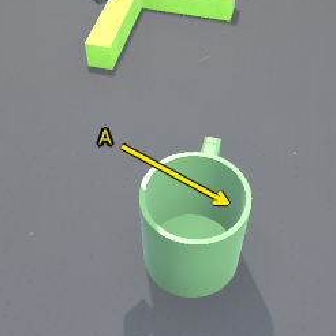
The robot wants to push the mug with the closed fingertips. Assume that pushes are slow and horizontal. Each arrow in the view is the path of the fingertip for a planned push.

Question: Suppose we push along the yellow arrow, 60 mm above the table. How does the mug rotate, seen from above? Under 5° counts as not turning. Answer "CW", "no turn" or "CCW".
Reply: CW
